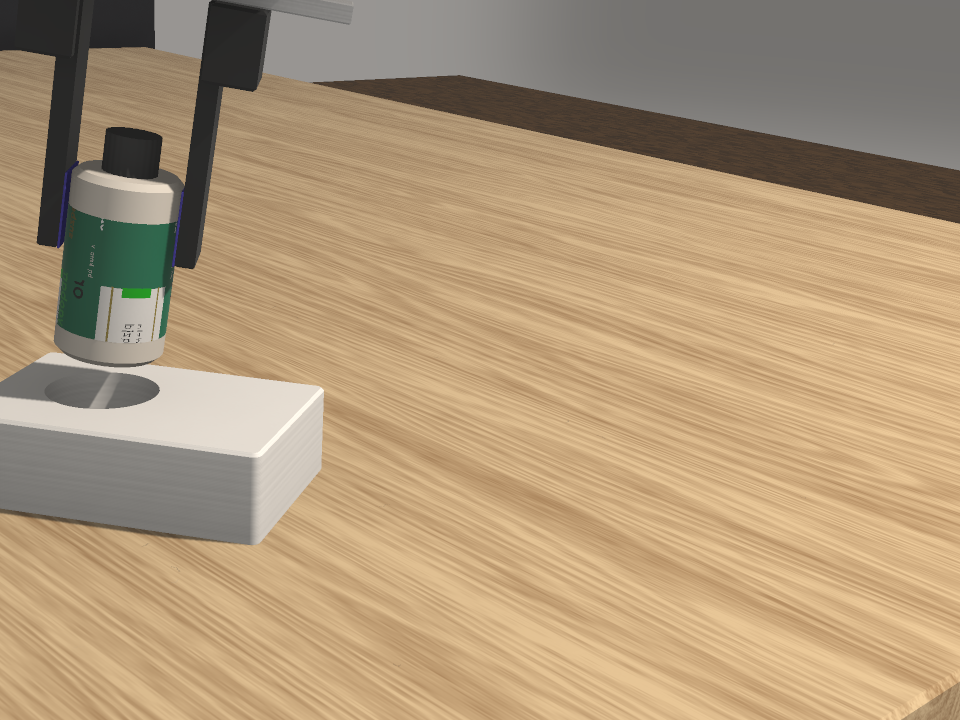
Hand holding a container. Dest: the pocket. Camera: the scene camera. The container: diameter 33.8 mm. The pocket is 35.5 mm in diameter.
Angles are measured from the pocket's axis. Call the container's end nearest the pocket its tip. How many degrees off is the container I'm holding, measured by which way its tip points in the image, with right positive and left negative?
-7°

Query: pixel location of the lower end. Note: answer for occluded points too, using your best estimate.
(108, 351)

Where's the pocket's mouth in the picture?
(102, 390)

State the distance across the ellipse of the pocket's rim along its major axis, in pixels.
115 px

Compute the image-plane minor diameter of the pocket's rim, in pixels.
37 px

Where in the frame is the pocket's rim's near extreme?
(102, 408)

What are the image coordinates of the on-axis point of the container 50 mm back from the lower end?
(126, 197)

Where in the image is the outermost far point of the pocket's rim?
(102, 372)

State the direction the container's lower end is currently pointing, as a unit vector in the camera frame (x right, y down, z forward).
[-0.19, 0.94, 0.29]

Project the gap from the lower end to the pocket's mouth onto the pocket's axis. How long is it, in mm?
13 mm

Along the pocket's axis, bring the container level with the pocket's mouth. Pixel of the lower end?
(108, 388)

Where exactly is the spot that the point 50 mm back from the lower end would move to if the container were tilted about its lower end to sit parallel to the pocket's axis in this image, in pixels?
(106, 195)

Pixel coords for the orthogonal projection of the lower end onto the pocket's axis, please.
(102, 352)
